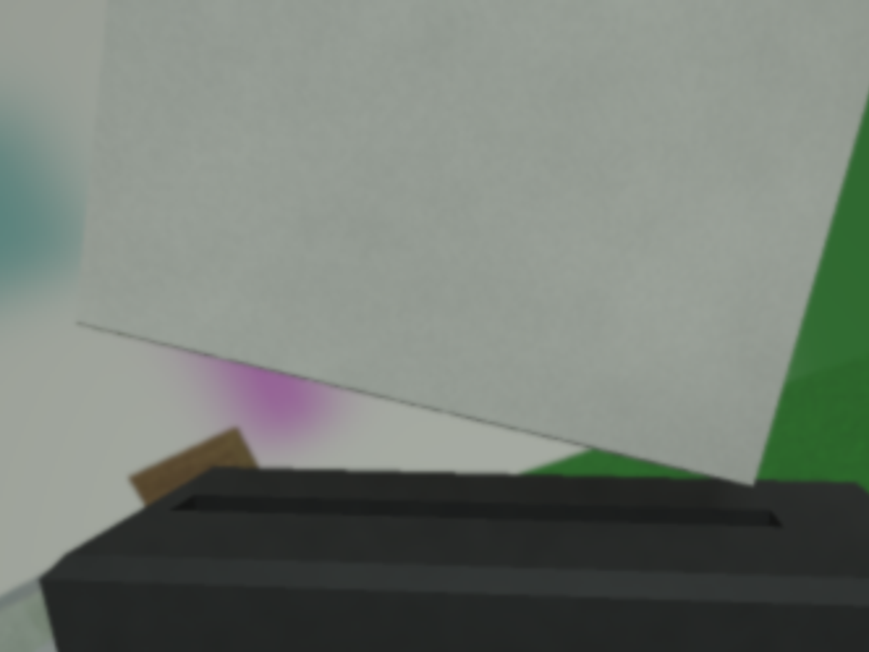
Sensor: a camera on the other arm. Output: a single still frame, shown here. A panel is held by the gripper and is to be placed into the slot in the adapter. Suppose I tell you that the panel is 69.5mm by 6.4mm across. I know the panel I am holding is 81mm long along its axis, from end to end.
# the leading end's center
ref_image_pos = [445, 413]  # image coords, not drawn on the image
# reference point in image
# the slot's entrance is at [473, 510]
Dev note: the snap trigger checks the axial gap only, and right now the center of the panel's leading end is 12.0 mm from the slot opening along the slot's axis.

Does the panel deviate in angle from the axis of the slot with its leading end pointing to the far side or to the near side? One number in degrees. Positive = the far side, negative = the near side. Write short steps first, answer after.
If it were straight, the panel would be seen about 80° from end-on
It's seen about 90° from end-on
Its tail end leans 90 - 80 = 10° to the far side, so its leading end points to the near side
So: -10

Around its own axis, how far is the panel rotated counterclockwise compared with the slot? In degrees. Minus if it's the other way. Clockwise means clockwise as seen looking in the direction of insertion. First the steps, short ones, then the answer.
Across its leading end, its midline runs from [85, 326] to [739, 484]
Matched to the slot, that would run from [120, 335] to [766, 489]
So it's rolled about 14° counterclockwise
So: 14

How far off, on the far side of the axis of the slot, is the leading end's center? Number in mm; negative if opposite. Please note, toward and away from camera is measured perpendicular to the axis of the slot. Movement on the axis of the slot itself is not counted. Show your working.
Leading end at [445, 413], slot at [473, 510]
Gap along the axis ≈ 12.0 mm
Pushed straight in, it lands at [448, 523]
Its miss has a component of 13.1 px to the near side
Scale that way ≈ 2.58 px/mm
Offset = 13.1 / 2.58 = 5.1 mm
So: -5.1

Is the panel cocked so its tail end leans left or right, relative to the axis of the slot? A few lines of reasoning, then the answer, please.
Leading end at [445, 413]
30 mm back along its center line: [509, 99]
If it were straight, that would be at [436, 70]
The difference has a component of 74.3 px right
At about 10.77 px/mm, that's 74.3 / 10.77 = 6.9 mm
Its tail end leans asin(6.9 / 30) = 13° that way, so its leading end points left
So: right
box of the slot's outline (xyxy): [169, 494, 784, 527]
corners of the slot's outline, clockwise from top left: [169, 510], [193, 494], [770, 509], [784, 527]
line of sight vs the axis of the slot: 74°
